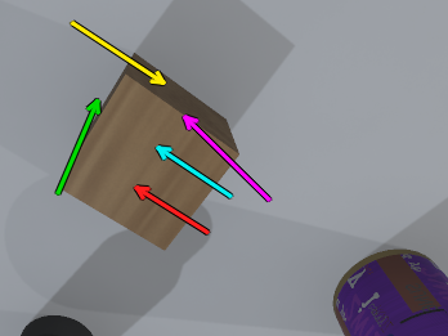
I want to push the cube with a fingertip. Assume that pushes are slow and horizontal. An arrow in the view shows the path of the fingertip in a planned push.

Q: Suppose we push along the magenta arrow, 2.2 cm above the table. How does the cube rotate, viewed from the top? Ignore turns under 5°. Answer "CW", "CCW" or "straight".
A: CCW
